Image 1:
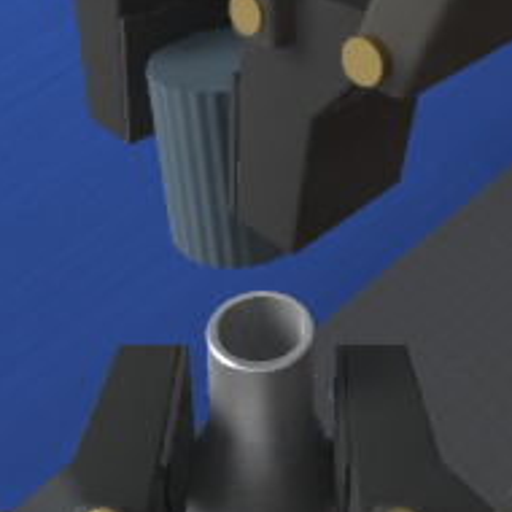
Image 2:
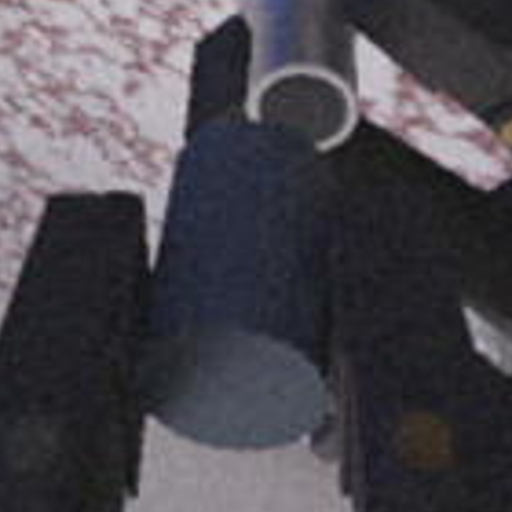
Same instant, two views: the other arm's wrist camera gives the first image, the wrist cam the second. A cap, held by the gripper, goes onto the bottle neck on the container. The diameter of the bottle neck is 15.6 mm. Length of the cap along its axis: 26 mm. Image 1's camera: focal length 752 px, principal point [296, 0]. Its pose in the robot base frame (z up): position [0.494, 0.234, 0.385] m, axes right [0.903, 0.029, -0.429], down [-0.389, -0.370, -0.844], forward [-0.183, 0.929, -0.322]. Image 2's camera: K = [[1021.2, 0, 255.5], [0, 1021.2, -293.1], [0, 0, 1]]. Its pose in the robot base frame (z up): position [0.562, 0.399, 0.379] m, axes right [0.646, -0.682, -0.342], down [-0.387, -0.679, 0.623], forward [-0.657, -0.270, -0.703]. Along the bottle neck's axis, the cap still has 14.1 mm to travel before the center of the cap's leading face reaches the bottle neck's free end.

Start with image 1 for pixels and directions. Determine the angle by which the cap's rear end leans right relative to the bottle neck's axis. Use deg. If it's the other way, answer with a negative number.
-4
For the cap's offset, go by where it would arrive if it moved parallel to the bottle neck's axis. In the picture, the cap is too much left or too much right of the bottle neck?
Too much left
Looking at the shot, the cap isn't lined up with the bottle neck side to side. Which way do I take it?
Right
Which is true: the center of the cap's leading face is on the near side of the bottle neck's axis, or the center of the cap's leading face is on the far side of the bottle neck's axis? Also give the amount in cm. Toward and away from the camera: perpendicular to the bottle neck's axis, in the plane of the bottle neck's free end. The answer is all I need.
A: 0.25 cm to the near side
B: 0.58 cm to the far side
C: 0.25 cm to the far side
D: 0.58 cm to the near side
B
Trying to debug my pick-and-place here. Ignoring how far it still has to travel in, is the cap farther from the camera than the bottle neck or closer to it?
Farther
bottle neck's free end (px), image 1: [260, 327]
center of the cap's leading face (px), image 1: [241, 221]
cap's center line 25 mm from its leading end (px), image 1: [224, 66]
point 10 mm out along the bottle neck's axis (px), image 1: [259, 270]
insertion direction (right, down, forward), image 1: [0.00, 0.94, 0.33]
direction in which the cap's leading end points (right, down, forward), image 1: [0.07, 0.93, 0.35]
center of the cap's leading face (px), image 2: [254, 177]
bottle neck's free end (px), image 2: [303, 110]
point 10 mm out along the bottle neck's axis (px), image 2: [301, 166]
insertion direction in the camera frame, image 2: [0.06, -0.37, 0.93]
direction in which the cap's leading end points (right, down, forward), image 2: [0.09, -0.42, 0.90]
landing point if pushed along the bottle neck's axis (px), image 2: [260, 96]
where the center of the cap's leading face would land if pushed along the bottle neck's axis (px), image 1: [244, 299]
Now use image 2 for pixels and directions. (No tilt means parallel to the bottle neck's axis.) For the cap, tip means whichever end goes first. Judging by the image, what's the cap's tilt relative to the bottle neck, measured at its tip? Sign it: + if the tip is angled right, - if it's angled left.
2°
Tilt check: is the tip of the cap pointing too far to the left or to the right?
right
